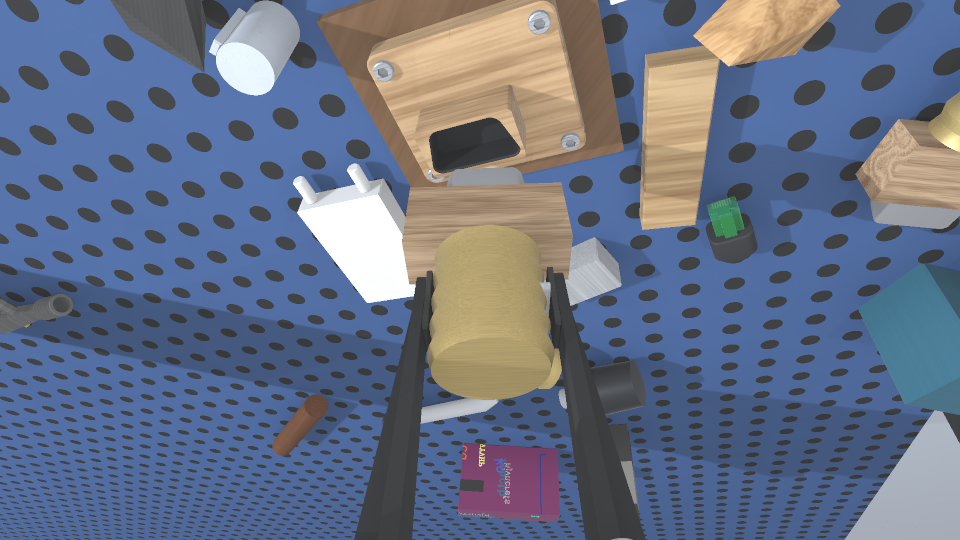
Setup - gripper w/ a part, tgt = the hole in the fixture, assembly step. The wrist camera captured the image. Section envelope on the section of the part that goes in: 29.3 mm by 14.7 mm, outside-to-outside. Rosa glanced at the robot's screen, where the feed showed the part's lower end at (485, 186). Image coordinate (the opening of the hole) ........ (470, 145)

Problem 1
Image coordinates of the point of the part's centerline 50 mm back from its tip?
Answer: (488, 295)

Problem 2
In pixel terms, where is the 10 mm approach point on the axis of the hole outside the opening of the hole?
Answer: (468, 164)

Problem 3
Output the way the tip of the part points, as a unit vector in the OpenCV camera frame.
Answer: [-0.01, -0.68, 0.73]

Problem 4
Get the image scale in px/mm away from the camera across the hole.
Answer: 2.4

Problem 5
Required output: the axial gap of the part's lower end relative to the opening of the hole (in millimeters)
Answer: 15.8 mm

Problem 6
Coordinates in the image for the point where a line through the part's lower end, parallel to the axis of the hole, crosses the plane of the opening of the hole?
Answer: (488, 156)

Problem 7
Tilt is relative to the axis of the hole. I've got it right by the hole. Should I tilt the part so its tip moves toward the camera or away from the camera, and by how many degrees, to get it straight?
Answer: Tip toward the camera, 7°

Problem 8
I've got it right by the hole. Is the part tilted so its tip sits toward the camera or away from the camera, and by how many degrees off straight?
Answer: Tip away from the camera, 7°

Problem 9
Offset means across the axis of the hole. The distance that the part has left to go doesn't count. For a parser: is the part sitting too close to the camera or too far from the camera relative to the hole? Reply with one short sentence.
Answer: It is too far from the camera.

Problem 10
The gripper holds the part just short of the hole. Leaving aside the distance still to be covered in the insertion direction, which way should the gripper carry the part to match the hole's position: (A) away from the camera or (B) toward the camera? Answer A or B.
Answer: B

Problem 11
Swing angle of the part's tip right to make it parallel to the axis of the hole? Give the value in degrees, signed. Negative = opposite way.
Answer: 3

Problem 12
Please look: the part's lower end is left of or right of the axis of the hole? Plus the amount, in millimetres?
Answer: right, 6.5 mm

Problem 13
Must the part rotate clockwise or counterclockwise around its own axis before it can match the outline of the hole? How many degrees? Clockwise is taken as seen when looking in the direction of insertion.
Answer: counterclockwise, 17°
